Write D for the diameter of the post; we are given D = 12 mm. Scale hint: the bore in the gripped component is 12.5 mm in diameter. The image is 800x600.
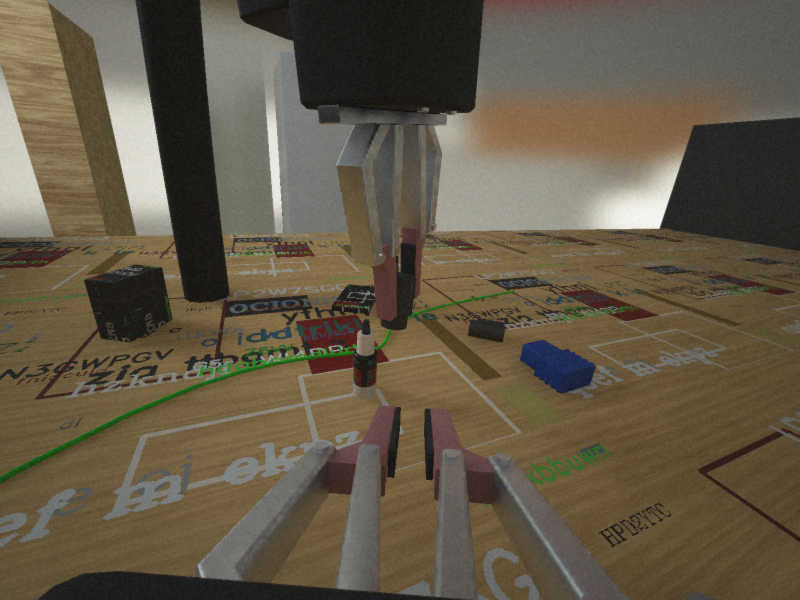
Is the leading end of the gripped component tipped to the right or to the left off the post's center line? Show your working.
Leading end at [393, 325]
30 mm back along its center line: [399, 278]
If it were straight, that would be at [396, 279]
The difference has a component of 3.6 px to the right
At about 1.69 px/mm, that's 3.6 / 1.69 = 2.1 mm
Its rear end leans asin(2.1 / 30) = 4° that way, so its leading end points to the left
=> Left
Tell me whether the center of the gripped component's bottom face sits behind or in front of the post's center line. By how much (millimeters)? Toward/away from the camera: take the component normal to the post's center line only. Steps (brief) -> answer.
Leading end at [393, 325], post at [366, 320]
Gap along the axis ≈ 1.1 mm
Pushed straight on, it lands at [393, 327]
Its miss has a component of 6.0 px toward the viewer
Scale that way ≈ 0.68 px/mm
Offset = 6.0 / 0.68 = 8.8 mm
=> In front, 8.8 mm
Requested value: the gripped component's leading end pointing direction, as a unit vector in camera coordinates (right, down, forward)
[-0.13, 0.96, 0.26]
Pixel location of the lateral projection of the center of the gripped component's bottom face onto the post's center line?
[366, 318]
